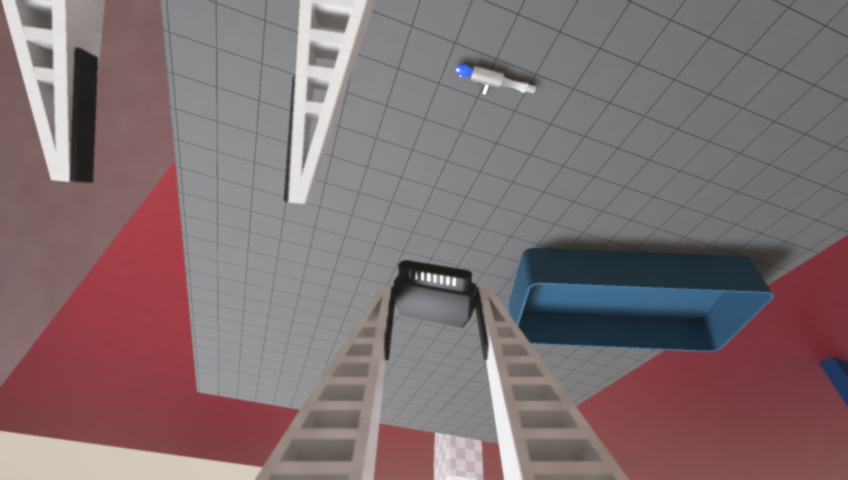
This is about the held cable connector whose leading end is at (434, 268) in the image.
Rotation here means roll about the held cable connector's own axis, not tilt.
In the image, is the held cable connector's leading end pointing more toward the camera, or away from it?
Toward
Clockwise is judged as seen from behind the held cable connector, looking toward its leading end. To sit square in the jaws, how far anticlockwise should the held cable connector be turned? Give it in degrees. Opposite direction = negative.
-18
